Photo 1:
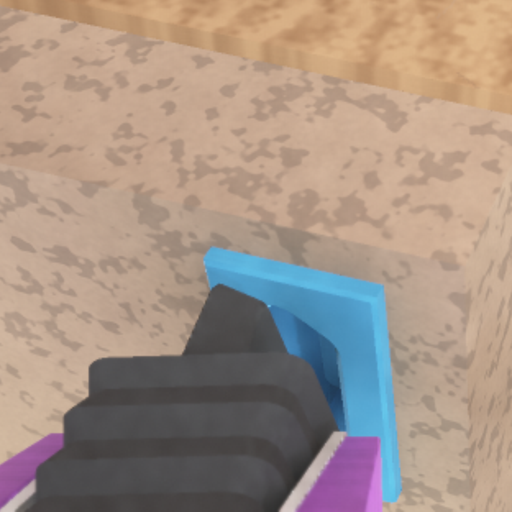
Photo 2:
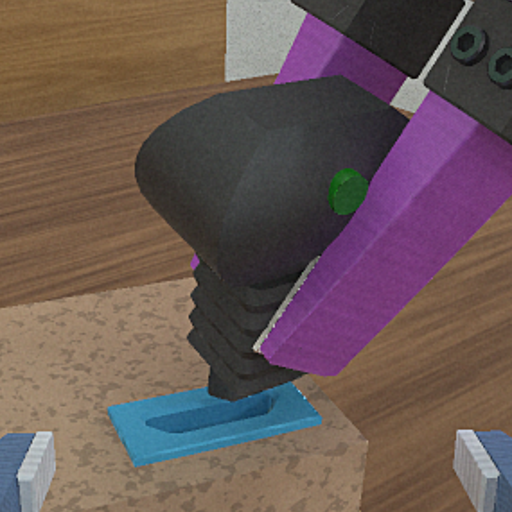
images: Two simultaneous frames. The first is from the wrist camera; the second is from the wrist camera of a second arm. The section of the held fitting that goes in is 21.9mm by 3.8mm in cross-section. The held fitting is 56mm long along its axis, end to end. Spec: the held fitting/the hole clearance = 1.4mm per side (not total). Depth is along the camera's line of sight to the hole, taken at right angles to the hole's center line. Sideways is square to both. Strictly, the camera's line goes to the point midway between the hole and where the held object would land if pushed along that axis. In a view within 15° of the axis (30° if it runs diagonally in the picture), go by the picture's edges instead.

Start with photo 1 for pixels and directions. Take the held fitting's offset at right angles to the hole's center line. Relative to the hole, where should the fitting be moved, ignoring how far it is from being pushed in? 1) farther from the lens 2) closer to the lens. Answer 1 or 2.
1

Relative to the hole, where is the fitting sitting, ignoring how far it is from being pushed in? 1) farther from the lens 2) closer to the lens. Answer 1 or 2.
2

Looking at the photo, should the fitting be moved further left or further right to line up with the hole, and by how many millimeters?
Further right, 4.7 mm

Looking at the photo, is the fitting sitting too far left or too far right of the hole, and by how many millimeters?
Too far left, 4.7 mm

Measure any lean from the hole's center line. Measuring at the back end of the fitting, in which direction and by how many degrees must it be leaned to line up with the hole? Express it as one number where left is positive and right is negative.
+9°

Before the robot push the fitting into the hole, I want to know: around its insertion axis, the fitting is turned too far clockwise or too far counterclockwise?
Too far counterclockwise
